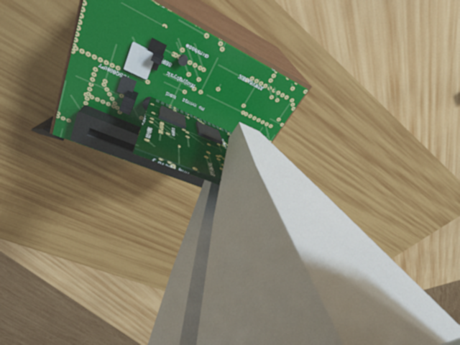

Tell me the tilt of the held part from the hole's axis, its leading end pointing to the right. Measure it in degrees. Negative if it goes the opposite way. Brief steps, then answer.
Leading end at (217, 127)
20 mm back along its center line: (224, 145)
If it were straight, that would be at (219, 153)
The difference has a component of 3.6 px to the right
At about 2.71 px/mm, that's 3.6 / 2.71 = 1.3 mm
Its back end leans asin(1.3 / 20) = 4° that way, so its leading end points to the left
So: -4
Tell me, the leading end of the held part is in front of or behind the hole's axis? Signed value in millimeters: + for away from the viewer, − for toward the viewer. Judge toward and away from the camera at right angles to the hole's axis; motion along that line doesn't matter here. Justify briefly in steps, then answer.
Leading end at (217, 127), hole at (158, 157)
Gap along the axis ≈ 1.7 mm
Pushed straight in, it lands at (217, 126)
Its miss has a component of 37.2 px toward the viewer
Scale that way ≈ 1.95 px/mm
Offset = 37.2 / 1.95 = 19.1 mm
So: -19.1
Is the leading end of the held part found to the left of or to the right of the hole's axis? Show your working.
Leading end at (217, 127), hole at (158, 157)
Gap along the axis ≈ 1.7 mm
Pushed straight in, it lands at (217, 126)
Its miss has a component of 56.5 px to the right
Scale that way ≈ 2.29 px/mm
Offset = 56.5 / 2.29 = 24.7 mm
So: right
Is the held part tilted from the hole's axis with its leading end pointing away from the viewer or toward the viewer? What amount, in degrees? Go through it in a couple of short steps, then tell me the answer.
Leading end at (217, 127)
20 mm back along its center line: (224, 145)
If it were straight, that would be at (219, 153)
The difference has a component of 7.8 px toward the viewer
At about 2.34 px/mm, that's 7.8 / 2.34 = 3.3 mm
Its back end leans asin(3.3 / 20) = 9° that way, so its leading end points away from the viewer
So: 9° away
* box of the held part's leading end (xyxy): [151, 97, 273, 153]
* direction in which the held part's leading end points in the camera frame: [-0.17, -0.45, 0.88]
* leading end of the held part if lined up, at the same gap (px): (157, 160)
